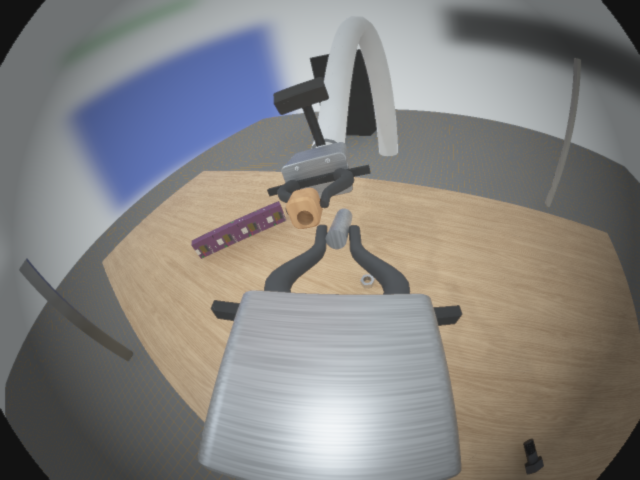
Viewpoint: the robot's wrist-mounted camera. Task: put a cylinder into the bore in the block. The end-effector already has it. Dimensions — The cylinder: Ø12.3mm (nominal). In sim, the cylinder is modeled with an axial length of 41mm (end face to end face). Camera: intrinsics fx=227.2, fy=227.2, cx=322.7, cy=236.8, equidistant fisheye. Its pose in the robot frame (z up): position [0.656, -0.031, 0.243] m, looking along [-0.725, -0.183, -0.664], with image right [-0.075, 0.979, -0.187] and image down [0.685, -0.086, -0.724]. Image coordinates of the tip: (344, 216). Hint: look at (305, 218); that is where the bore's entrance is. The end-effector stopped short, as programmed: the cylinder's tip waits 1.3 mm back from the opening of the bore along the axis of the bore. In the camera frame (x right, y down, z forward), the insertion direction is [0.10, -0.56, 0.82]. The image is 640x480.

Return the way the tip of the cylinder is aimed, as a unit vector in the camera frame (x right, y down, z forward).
[0.20, -0.41, 0.89]
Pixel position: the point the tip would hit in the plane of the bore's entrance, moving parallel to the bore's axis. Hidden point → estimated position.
(344, 215)
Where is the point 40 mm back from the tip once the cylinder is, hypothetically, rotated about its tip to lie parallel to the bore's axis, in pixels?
(342, 249)
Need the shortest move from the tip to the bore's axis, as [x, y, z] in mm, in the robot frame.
[-0.2, -29.9, 1.3]
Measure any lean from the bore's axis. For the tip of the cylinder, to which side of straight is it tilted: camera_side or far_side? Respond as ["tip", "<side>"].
["tip", "far_side"]
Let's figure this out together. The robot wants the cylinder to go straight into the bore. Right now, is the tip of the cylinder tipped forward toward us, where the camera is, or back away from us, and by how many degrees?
Back away from us, 8.6 degrees.
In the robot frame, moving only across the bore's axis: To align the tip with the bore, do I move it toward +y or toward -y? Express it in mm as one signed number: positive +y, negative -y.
-29.9
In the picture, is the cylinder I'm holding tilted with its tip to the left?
No
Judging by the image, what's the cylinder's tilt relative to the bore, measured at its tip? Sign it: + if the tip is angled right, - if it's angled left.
7.1°
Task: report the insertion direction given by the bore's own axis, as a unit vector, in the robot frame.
[-0.99, 0.00, -0.16]
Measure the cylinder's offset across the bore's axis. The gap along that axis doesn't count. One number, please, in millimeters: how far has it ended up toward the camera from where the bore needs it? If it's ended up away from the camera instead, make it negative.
+8.9 mm
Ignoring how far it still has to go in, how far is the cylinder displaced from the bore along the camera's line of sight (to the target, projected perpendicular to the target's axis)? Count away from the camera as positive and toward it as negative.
-8.9 mm
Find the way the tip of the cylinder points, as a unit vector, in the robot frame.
[-0.94, 0.07, -0.33]
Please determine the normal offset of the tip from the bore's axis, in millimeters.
29.9 mm
